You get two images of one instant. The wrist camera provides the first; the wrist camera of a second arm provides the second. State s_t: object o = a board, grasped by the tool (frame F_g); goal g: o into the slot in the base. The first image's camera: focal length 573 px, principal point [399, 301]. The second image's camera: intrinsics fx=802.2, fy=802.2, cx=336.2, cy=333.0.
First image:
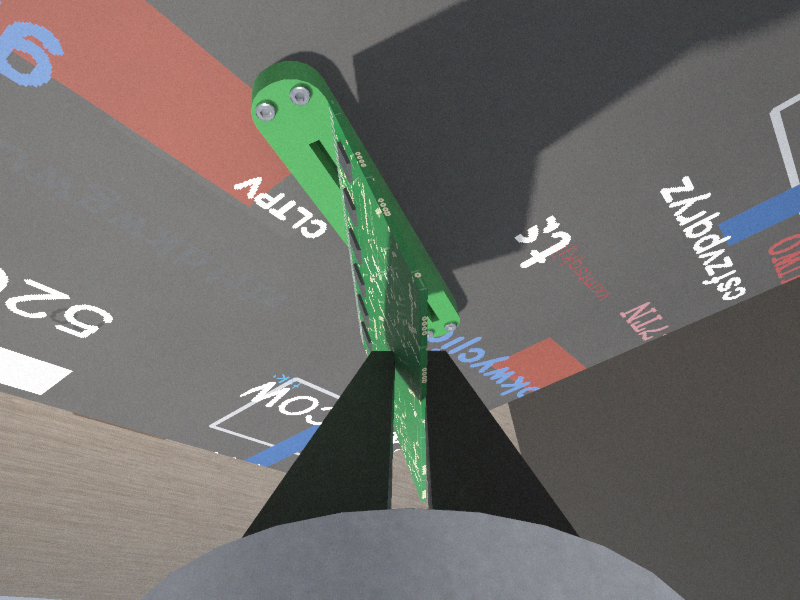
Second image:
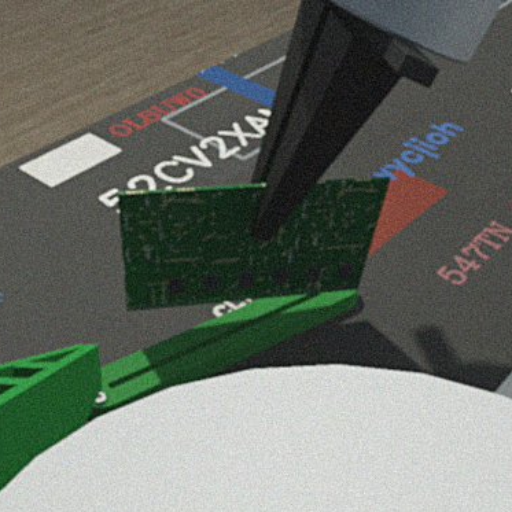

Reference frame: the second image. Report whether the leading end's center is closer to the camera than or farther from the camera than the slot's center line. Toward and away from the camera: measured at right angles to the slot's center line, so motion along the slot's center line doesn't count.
Farther
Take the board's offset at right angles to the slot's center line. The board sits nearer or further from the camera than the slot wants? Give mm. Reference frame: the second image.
Further, 13.4 mm.
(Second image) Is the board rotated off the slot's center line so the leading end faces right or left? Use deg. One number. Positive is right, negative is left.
-5.1
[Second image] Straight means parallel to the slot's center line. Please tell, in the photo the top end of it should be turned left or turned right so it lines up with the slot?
left
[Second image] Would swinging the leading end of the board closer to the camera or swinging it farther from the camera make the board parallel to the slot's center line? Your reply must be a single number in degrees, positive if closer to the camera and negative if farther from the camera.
11.4
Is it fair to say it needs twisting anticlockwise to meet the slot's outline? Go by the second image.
Yes
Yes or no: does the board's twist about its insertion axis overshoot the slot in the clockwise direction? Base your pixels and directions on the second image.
Yes
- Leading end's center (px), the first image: [350, 243]
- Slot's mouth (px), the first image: [386, 249]
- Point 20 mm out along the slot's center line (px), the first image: [393, 295]
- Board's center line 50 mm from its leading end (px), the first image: [402, 370]
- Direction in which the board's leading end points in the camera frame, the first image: [-0.32, -0.72, 0.62]
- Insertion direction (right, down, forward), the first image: [-0.12, -0.79, 0.60]
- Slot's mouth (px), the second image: [220, 336]
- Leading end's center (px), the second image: [246, 298]
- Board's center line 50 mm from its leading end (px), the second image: [256, 216]
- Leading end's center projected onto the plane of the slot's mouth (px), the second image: [247, 312]
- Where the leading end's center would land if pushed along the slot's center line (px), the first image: [348, 225]
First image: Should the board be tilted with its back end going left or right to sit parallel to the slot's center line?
Left
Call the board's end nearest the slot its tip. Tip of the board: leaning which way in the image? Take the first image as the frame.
Left
